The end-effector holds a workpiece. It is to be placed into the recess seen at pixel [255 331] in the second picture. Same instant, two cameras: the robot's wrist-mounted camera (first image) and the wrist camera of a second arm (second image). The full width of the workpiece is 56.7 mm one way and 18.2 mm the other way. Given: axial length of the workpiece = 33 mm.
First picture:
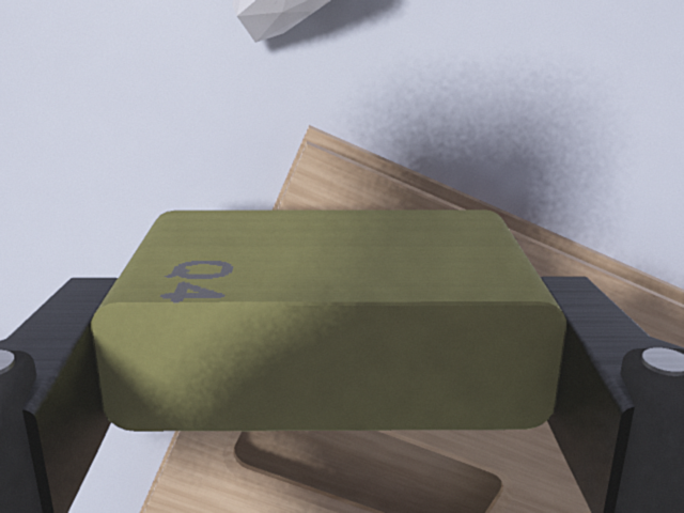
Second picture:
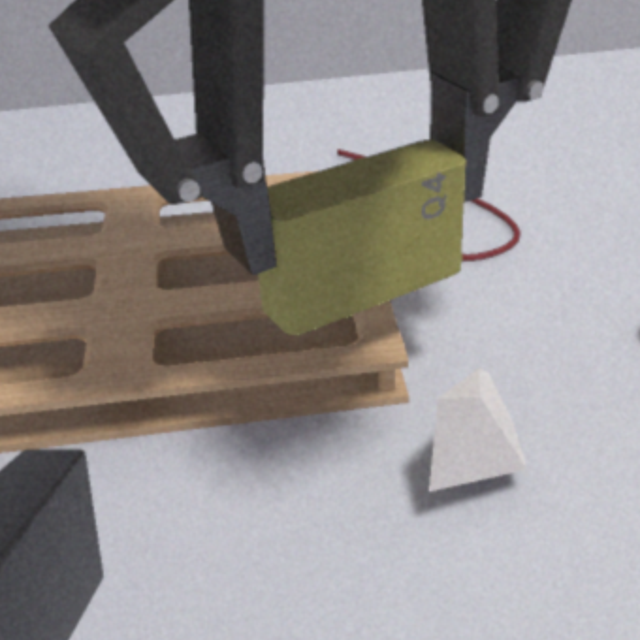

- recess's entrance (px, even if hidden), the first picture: (455, 328)
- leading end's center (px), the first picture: (329, 261)
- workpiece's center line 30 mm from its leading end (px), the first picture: (329, 356)
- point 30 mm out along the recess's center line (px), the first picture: (485, 418)
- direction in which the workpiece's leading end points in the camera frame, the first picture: [-0.01, -0.38, 0.92]
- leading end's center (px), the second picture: (364, 288)
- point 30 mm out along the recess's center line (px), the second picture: (242, 240)
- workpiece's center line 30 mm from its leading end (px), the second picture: (360, 188)
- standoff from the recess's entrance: 17 mm
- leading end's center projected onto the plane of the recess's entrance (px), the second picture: (367, 338)
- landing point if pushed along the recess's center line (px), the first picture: (329, 225)

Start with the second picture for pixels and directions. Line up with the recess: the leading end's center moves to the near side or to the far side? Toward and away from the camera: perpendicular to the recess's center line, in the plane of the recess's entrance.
far side

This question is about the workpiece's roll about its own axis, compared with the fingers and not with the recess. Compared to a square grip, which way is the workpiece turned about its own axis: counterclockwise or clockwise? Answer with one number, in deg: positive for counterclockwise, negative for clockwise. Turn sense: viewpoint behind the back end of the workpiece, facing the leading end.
0.0

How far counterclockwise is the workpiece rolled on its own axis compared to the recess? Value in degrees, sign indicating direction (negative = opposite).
24.0

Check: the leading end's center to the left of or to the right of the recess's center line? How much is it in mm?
right, 32 mm

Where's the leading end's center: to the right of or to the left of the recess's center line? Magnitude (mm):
right, 32 mm
